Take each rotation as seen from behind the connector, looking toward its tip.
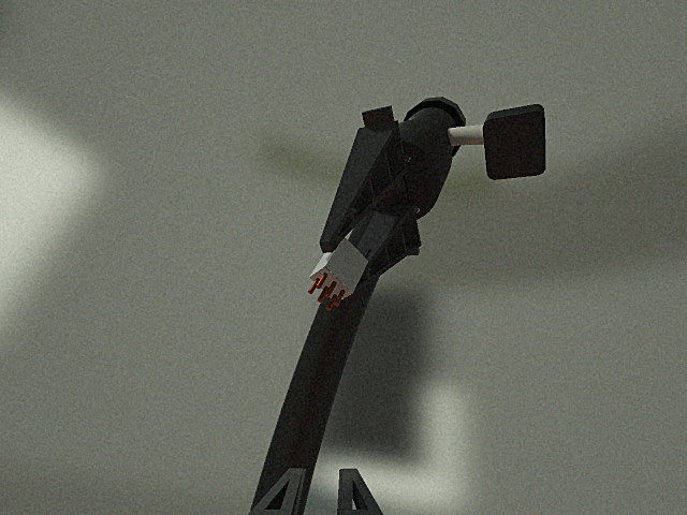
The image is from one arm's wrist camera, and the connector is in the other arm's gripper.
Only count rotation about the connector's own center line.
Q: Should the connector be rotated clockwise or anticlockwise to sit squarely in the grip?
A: Anticlockwise
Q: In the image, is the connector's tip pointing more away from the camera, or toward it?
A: Toward
